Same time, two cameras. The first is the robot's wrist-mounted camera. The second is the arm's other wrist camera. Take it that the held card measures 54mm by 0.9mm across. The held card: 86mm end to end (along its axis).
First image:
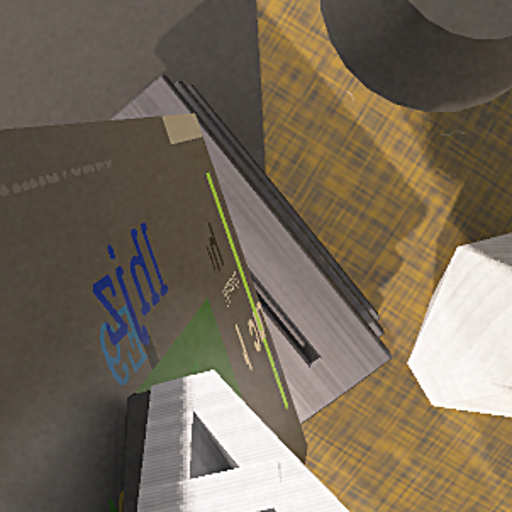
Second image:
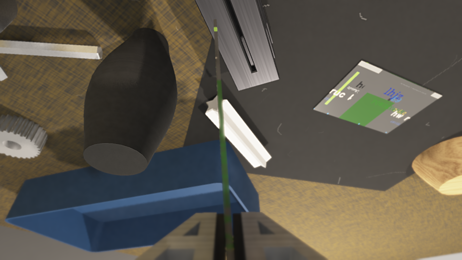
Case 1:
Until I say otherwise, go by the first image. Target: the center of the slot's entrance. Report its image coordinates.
(231, 258)

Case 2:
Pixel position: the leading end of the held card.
(251, 287)

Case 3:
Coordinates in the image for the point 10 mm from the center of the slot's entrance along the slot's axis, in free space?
(225, 267)

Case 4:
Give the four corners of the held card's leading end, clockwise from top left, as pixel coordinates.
(192, 124), (198, 122), (305, 437), (299, 439)

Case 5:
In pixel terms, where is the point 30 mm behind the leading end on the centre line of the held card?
(215, 353)

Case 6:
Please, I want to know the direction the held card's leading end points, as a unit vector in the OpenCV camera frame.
[0.25, -0.01, 0.97]

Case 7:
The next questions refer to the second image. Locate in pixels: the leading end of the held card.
(218, 89)

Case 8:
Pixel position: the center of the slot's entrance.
(237, 27)

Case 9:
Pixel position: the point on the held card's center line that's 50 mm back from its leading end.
(226, 224)

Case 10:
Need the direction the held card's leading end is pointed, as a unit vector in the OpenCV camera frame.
[-0.07, -0.77, 0.64]

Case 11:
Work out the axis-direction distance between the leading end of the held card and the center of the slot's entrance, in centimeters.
4.07 cm

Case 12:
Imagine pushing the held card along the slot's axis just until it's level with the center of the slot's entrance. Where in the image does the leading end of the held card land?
(219, 28)

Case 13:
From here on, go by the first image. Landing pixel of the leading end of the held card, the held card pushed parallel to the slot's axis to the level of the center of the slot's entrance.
(269, 245)

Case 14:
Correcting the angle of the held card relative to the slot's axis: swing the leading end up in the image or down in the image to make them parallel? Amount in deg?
Down, 2 degrees

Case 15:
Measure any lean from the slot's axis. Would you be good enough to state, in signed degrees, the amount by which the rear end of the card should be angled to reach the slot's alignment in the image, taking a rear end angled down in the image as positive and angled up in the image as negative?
-2°

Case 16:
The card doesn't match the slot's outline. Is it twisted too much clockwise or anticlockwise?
clockwise

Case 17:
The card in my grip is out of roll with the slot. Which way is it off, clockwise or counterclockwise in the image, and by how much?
Clockwise, by 20°.

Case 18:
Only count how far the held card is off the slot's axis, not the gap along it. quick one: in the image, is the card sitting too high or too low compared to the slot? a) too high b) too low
a

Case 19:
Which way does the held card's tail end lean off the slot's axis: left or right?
Left

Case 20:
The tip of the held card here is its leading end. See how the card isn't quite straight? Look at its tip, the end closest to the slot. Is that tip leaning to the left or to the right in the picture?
Right

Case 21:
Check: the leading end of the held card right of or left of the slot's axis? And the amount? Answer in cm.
Right, 0.77 cm

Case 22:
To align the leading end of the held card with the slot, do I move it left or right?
Left
